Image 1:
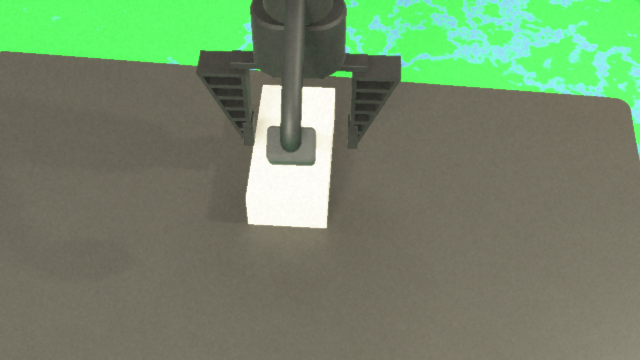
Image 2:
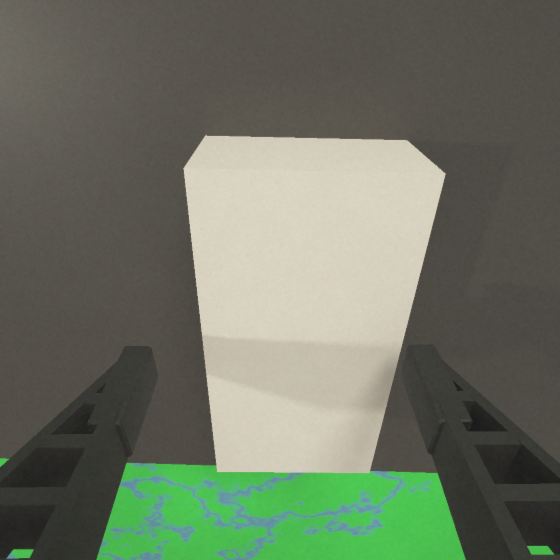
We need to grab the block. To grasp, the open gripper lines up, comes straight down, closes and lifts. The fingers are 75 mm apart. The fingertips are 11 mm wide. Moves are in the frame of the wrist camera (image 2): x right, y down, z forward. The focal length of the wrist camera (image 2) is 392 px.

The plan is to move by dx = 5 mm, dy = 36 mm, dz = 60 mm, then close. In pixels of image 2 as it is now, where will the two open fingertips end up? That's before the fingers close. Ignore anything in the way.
(207, 413) and (372, 412)

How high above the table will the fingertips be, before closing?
10 mm

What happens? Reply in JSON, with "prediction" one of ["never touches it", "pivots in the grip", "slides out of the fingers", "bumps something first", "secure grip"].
{"prediction": "secure grip"}

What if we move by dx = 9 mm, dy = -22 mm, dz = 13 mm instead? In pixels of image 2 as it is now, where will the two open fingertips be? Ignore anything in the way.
(193, 289) and (417, 288)

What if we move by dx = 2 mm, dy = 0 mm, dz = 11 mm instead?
(171, 355) and (398, 354)
